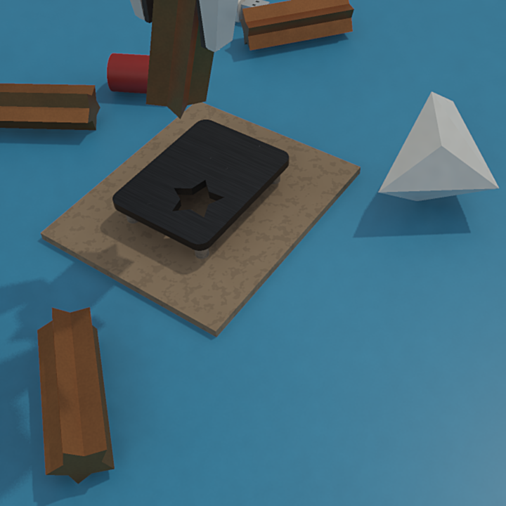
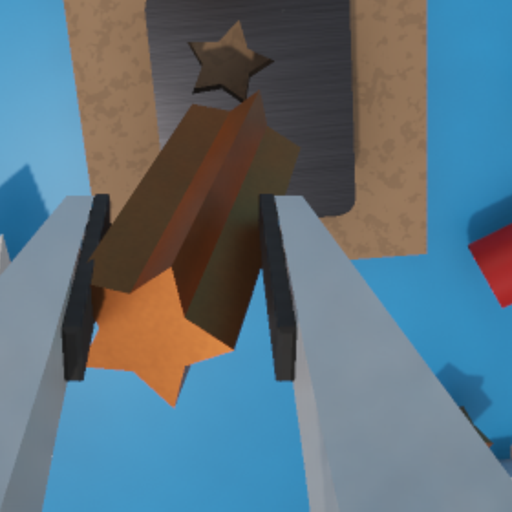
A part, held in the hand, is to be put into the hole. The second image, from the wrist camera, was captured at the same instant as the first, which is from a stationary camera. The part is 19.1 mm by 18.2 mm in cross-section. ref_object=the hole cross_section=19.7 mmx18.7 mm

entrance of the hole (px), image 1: [195, 198]
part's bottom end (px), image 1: [174, 95]
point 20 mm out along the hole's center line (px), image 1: [190, 156]
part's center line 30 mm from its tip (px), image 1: [183, 18]
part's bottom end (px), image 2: [240, 141]
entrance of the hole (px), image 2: [227, 65]
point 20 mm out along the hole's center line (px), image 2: [230, 98]
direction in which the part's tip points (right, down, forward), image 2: [0.25, -0.35, 0.90]
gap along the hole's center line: 46 mm
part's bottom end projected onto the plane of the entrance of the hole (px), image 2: [230, 54]
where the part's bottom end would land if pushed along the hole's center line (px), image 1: [189, 201]

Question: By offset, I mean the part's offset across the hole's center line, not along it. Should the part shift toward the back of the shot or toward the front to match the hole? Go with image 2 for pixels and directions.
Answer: Toward the back

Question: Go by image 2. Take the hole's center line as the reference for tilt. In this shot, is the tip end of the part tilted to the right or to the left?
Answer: It's tilted to the right.

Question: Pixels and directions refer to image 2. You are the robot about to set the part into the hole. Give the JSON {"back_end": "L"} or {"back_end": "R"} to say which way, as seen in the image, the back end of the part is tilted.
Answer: {"back_end": "L"}

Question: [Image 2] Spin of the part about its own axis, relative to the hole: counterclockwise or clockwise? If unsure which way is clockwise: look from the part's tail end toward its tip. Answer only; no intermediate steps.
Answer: clockwise

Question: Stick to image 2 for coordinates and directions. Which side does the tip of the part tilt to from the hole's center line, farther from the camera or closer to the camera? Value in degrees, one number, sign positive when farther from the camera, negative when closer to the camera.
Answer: -0.4

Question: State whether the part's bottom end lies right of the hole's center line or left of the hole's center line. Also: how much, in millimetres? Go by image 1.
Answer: left, 2 mm

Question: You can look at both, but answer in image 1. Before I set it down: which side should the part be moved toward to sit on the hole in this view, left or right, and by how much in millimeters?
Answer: Right, 2 millimeters

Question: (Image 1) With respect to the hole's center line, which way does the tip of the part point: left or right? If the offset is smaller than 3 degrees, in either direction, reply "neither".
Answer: left

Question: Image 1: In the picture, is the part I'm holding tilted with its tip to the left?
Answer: Yes
